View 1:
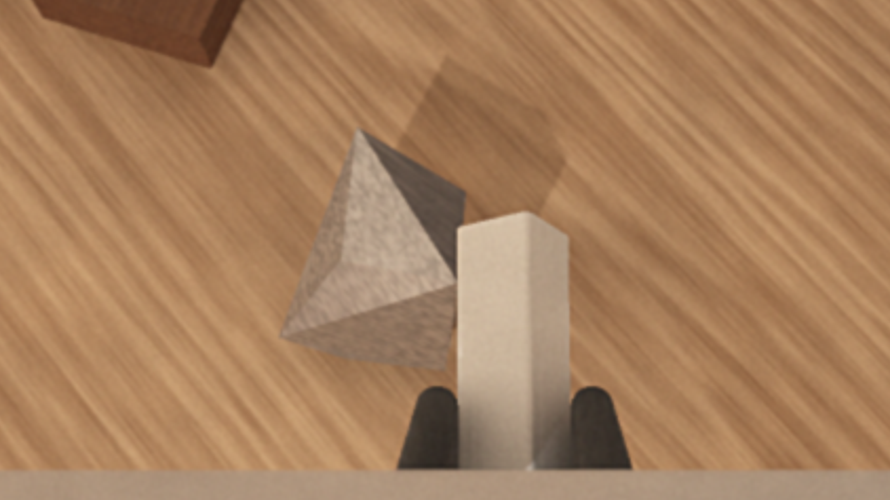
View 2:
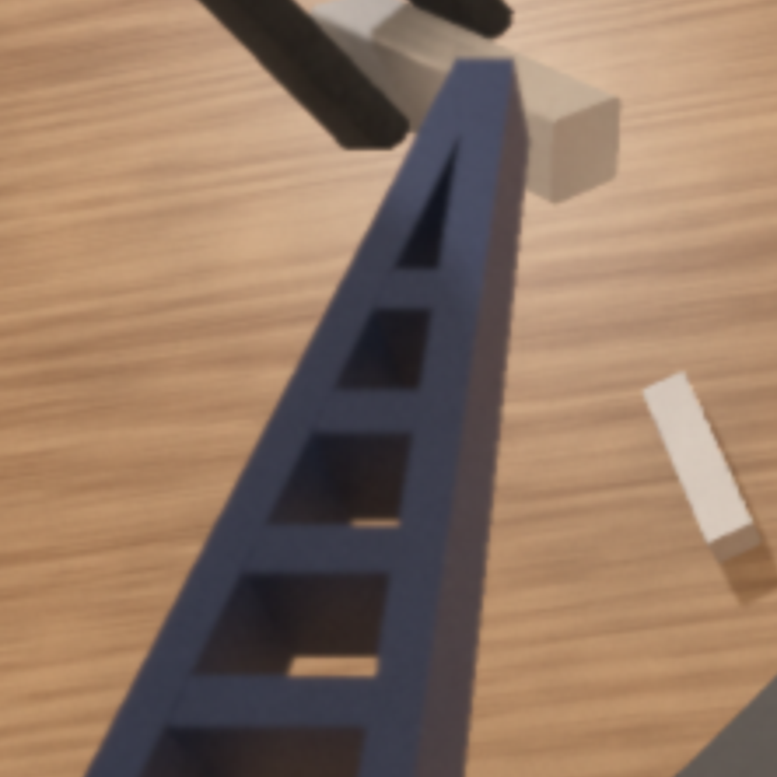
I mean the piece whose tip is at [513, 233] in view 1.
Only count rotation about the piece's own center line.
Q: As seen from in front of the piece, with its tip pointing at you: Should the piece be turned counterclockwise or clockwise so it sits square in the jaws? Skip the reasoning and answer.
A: Counterclockwise

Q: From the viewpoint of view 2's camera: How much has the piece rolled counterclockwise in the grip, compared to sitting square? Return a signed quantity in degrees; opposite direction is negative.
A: -31

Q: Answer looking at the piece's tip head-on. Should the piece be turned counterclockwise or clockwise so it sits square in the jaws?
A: Counterclockwise

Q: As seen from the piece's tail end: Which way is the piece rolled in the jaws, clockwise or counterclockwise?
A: Counterclockwise
